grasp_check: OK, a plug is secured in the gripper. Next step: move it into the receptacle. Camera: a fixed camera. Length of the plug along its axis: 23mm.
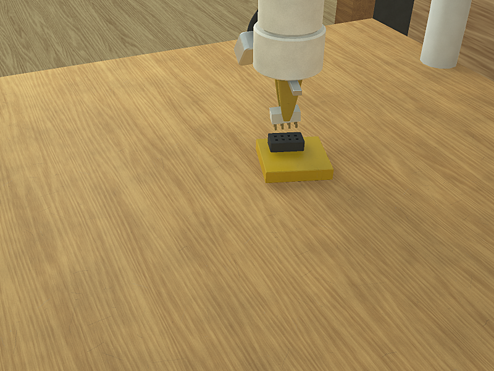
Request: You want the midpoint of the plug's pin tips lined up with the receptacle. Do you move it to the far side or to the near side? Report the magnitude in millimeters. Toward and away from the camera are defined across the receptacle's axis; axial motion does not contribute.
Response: Can't tell exactly from this view: somewhere between 9 mm to the near side and 1 mm to the far side. A closer look or another angle would help.

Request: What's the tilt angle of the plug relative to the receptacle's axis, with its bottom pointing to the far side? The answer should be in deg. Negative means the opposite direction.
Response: 1

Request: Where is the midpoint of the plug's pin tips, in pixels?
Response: x=285, y=126

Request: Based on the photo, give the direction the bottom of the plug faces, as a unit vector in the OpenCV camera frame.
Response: [0.07, 0.81, 0.58]

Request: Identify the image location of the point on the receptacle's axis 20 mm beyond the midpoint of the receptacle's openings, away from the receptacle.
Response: x=287, y=122

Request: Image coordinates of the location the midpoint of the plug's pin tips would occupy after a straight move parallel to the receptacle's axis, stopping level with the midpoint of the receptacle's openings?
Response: x=284, y=137

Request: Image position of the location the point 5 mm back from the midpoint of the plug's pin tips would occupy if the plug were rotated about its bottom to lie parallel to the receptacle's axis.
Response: x=285, y=123

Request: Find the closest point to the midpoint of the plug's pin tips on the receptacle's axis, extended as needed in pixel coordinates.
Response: x=287, y=127
